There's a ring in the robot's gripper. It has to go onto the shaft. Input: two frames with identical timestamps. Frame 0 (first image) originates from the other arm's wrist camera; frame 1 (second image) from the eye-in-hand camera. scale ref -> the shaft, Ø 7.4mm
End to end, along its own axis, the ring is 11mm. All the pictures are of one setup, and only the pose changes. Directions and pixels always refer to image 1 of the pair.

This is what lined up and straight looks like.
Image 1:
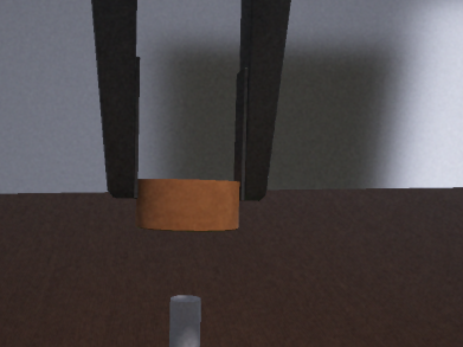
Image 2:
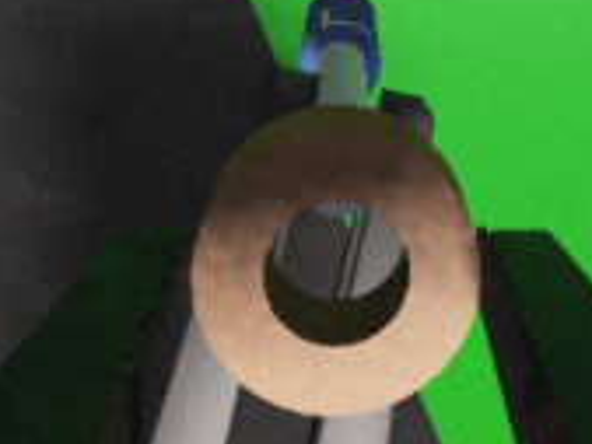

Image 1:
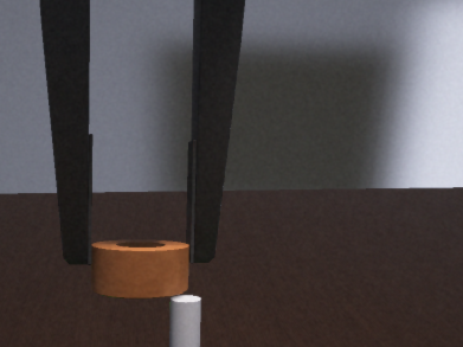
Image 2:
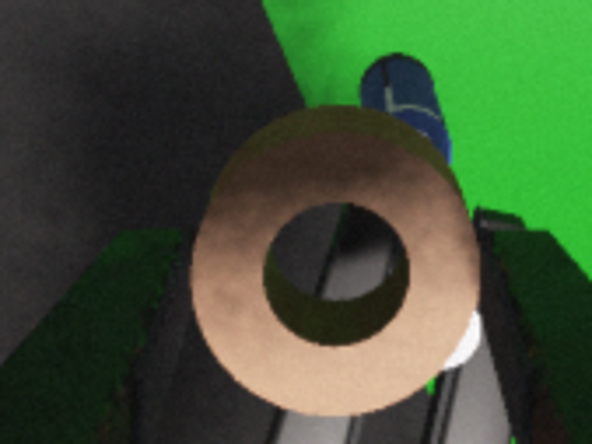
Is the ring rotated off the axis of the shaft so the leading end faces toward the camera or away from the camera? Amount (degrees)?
0°
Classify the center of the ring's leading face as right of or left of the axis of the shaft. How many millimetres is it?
11 mm left
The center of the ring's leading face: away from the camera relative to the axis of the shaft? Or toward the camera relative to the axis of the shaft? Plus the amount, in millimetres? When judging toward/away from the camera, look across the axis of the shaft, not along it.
8 mm away
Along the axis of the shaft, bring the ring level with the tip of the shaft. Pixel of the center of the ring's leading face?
(140, 291)
